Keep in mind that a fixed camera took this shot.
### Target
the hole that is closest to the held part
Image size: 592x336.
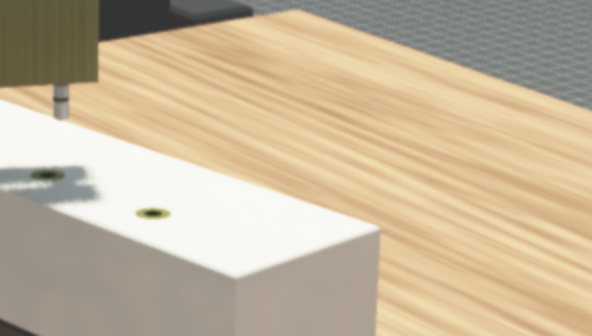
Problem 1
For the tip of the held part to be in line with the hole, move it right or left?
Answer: Left
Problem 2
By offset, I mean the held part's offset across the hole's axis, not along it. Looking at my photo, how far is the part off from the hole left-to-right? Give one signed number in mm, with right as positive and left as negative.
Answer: +2.7 mm
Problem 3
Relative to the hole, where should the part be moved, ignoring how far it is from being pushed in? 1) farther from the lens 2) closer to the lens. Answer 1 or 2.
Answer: 2
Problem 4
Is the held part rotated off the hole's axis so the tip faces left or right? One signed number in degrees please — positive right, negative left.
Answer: 0
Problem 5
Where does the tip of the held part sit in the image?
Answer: (60, 119)
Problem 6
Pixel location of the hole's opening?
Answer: (47, 175)
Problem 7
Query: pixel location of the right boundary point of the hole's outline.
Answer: (56, 175)
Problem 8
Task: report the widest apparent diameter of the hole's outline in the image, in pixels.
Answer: 18
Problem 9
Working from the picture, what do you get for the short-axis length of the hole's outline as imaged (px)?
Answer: 6
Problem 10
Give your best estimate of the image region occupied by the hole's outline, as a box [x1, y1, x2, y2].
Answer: [38, 172, 56, 178]
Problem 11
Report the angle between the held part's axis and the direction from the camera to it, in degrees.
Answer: 73
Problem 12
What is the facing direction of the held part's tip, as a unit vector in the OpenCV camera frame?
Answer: [0.00, 0.95, 0.31]
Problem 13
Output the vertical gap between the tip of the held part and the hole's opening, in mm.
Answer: 11.9
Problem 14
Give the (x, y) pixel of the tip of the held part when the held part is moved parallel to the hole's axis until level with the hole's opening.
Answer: (60, 173)
